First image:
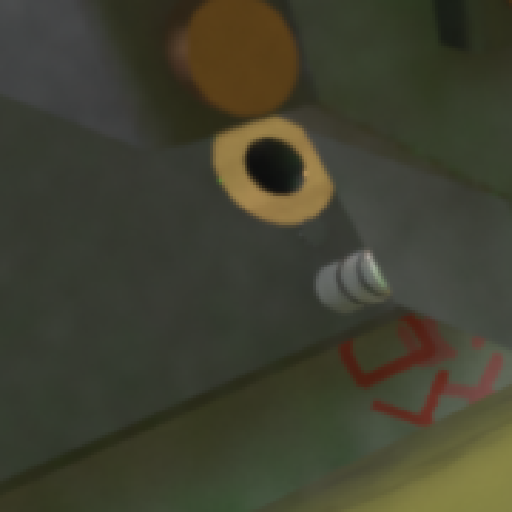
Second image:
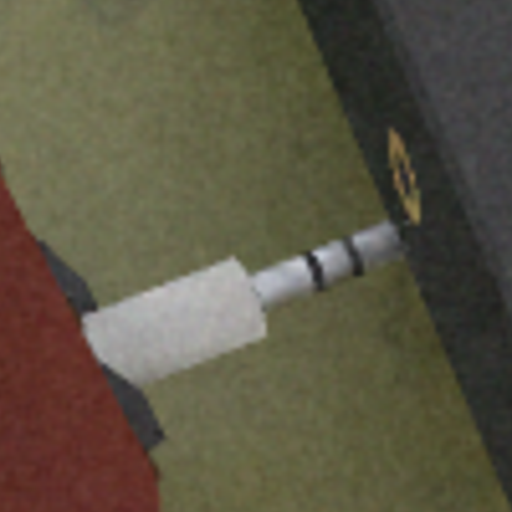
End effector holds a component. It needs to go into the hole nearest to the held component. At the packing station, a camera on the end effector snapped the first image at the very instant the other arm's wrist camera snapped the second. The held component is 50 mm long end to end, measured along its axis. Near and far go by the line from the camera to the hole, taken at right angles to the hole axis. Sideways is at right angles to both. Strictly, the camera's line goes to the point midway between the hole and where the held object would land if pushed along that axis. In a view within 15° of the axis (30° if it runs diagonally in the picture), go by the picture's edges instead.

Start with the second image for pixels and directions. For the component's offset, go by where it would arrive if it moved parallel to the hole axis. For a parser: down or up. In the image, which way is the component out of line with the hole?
down
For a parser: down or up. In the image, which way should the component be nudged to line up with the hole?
up
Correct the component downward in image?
No
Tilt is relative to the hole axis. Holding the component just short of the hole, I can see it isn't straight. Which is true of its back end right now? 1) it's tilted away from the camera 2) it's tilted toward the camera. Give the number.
2
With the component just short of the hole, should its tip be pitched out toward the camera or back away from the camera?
Out toward the camera
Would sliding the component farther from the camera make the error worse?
Yes
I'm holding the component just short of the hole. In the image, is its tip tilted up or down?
Up
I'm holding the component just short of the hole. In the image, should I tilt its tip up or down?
Down
